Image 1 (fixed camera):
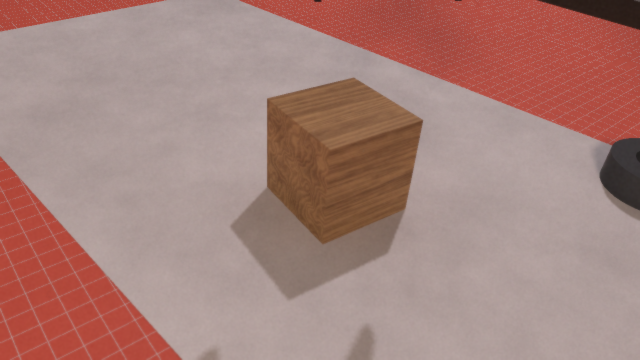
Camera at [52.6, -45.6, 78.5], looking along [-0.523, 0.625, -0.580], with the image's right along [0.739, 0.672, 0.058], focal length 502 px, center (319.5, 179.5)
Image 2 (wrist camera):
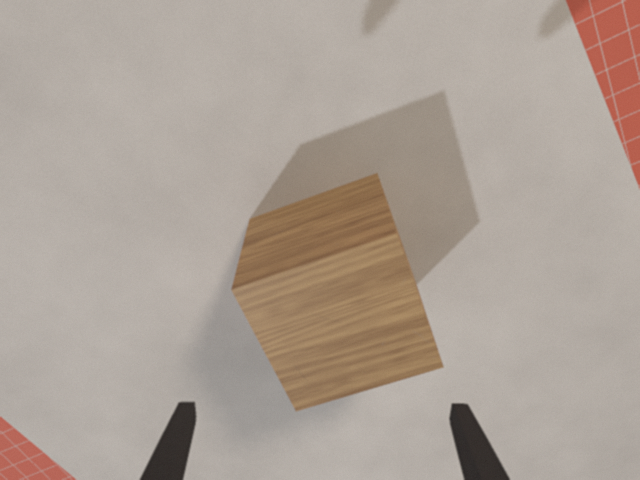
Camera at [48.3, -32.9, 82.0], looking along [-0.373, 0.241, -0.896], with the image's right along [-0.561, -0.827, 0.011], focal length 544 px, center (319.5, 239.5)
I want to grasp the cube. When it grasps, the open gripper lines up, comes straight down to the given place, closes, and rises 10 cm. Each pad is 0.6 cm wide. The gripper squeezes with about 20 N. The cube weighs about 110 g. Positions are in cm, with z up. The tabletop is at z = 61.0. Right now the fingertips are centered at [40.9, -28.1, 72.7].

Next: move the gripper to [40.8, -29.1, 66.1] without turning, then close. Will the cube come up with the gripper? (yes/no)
no
